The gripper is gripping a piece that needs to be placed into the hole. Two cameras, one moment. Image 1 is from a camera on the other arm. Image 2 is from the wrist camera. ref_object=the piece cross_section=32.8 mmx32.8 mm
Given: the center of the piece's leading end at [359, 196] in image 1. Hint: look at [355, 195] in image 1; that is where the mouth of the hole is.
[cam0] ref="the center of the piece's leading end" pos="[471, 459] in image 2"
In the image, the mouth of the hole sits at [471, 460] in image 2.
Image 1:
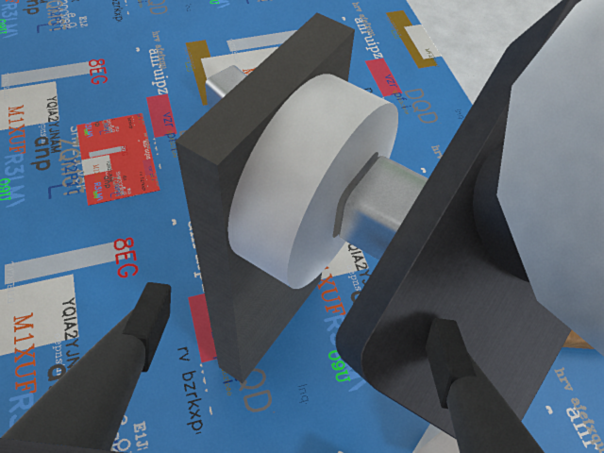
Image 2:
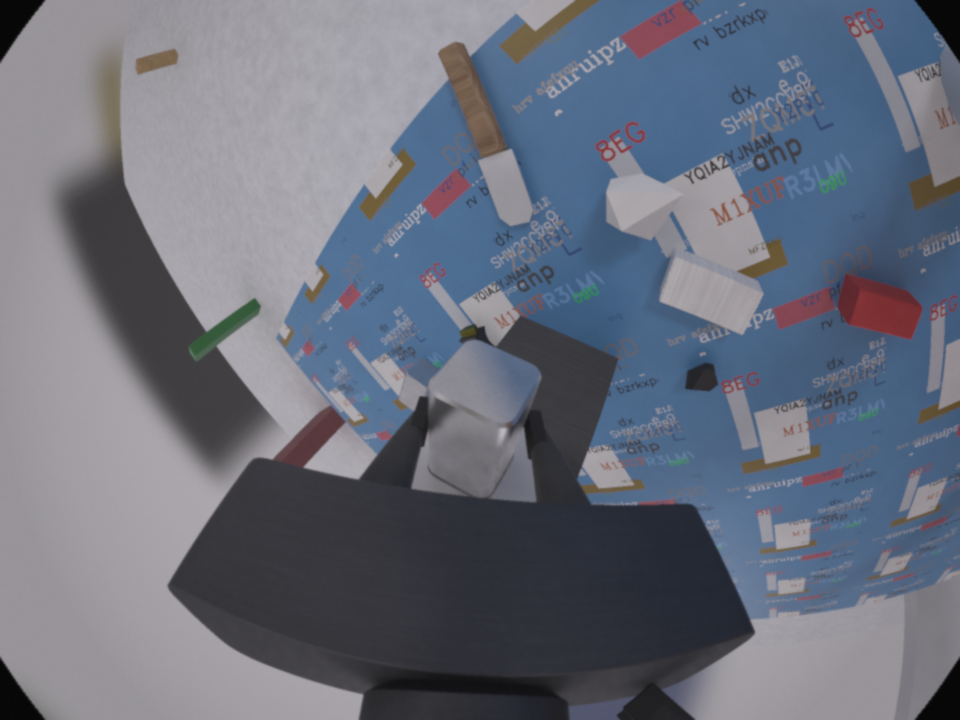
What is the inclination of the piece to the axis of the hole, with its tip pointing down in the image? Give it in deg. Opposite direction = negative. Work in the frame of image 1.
0

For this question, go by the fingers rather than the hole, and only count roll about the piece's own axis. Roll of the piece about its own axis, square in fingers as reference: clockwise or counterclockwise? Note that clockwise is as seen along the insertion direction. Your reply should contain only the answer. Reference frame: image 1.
Clockwise
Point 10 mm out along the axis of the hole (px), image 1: [374, 206]
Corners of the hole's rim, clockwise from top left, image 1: [380, 145], [369, 194], [331, 243], [338, 196]
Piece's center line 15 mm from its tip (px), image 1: [388, 212]
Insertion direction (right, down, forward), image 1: [-0.83, -0.48, 0.29]
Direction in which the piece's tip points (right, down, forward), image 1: [-0.83, -0.48, 0.29]
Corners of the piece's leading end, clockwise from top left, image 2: [459, 423], [512, 450], [484, 499], [426, 468]
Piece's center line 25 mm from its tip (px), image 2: [476, 431]
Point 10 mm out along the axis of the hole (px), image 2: [473, 450]
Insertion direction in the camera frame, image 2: [-0.12, 0.70, 0.70]
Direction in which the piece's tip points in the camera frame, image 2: [-0.12, 0.70, 0.70]
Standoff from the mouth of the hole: 1.8 mm
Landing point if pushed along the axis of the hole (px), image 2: [470, 461]
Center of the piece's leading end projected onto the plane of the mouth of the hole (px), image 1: [355, 194]
